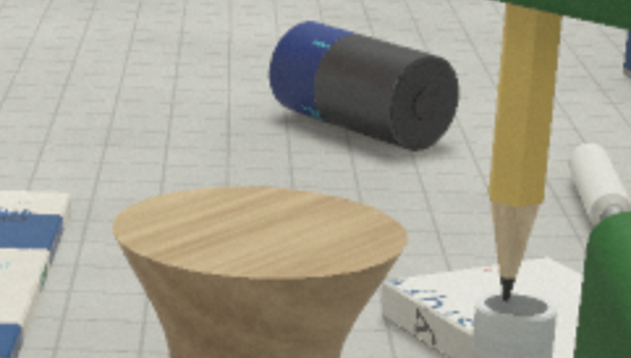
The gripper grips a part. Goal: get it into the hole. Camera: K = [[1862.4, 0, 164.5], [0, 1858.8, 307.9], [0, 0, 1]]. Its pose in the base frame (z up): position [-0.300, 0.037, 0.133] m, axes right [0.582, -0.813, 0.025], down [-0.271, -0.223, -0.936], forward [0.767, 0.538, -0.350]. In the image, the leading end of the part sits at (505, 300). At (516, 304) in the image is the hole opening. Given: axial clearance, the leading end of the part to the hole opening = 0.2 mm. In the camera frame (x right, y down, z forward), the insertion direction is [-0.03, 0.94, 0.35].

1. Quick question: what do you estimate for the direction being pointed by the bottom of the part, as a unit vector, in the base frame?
[0.00, 0.00, -1.00]
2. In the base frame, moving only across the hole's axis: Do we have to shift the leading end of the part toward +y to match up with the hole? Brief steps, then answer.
Move to the right ≈ 1.6 mm, along [0.40, -0.91, 0.00]
Move further from the camera ≈ -1.1 mm, along [0.91, 0.40, 0.00]
y: 1.6 × -0.91 + -1.1 × 0.4 = -1.9 mm
Answer: no
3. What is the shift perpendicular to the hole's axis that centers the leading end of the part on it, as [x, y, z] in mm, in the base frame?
[-0.3, -1.9, 0.0]
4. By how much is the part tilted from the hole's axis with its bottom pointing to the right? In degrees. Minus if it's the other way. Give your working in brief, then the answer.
Bottom at (505, 300)
30 mm back along its center line: (524, 103)
If it were straight, that would be at (524, 103)
The difference has a component of 0.0 px to the left
At about 7.14 px/mm, that's 0.0 / 7.14 = 0.0 mm
Its rear end leans asin(0.0 / 30) = 0° that way
Answer: 0
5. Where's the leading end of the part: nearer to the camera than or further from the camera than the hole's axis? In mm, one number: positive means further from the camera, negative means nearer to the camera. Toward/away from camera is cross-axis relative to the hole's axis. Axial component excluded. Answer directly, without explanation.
1.1
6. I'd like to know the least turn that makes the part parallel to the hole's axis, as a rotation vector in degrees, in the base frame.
[0, 0, 0]
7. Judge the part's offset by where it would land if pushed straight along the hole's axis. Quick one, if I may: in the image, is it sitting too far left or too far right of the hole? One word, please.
left
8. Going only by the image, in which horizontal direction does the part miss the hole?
Leftward
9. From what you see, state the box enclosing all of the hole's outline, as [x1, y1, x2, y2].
[484, 294, 548, 316]
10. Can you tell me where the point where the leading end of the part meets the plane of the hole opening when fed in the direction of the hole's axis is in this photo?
(505, 301)
